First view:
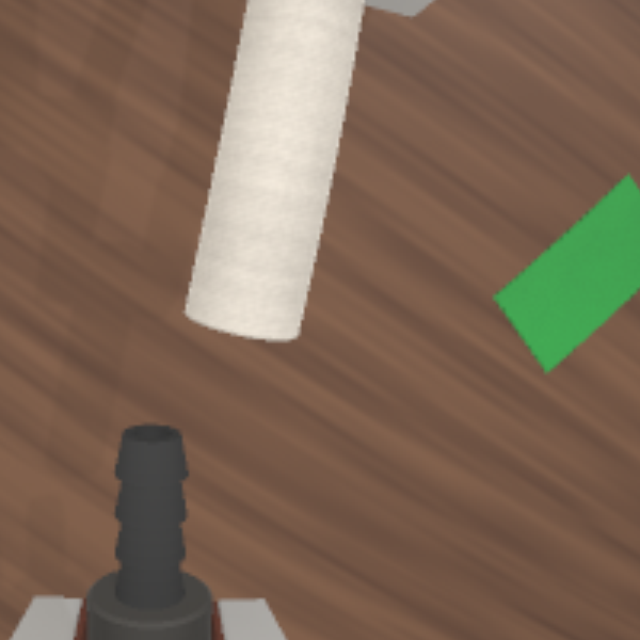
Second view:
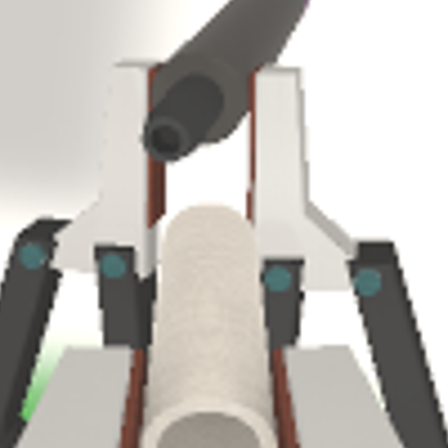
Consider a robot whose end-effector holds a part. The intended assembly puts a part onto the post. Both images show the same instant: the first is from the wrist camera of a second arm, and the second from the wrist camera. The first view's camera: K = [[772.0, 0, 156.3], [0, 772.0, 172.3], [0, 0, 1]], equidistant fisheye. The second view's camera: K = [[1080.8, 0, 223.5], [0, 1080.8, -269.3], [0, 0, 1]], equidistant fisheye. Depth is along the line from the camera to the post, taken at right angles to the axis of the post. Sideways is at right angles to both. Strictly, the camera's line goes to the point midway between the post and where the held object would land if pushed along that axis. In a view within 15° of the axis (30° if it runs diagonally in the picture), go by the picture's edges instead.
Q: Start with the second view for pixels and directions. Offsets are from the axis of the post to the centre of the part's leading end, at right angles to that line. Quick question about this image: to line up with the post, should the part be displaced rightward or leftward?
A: It should be displaced leftward.

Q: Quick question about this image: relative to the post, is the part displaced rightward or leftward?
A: It's displaced rightward.

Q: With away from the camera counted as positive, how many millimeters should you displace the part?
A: -3.5 mm

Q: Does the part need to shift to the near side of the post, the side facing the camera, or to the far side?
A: near

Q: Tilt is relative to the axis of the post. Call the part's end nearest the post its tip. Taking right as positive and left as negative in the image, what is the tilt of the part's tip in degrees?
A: -10°

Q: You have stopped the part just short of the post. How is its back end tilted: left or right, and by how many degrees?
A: Right, 10°

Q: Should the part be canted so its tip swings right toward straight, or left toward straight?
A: Right
